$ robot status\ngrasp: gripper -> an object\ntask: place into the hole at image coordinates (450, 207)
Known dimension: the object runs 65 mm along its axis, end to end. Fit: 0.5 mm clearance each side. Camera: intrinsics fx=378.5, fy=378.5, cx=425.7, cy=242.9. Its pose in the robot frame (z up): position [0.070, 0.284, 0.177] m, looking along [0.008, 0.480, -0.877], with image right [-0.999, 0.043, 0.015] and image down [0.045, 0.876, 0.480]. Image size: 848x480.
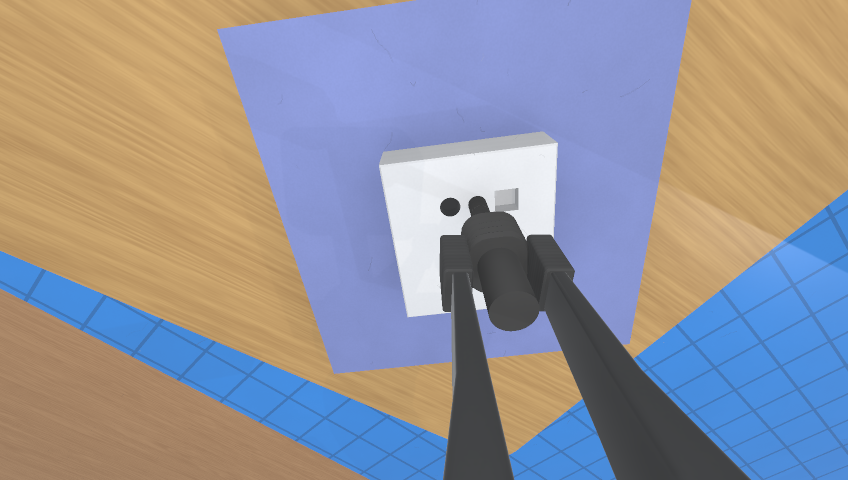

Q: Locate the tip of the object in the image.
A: (477, 204)
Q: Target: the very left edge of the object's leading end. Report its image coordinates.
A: (468, 206)
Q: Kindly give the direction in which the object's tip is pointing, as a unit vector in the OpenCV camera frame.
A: [-0.01, -0.48, 0.88]
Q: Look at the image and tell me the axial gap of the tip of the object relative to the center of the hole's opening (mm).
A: 0 mm
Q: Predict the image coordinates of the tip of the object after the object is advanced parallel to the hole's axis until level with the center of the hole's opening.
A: (477, 203)
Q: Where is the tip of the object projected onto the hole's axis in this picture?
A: (450, 207)
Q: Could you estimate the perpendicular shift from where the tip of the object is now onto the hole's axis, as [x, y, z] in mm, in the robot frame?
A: [10.4, 1.0, 0.0]
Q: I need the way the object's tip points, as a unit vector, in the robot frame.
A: [0.00, 0.00, -1.00]
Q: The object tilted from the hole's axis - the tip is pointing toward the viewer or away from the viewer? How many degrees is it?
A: 0°
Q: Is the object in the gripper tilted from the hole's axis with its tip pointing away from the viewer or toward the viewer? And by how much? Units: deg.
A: 0°
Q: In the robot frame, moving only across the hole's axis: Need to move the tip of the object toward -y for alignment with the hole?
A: No
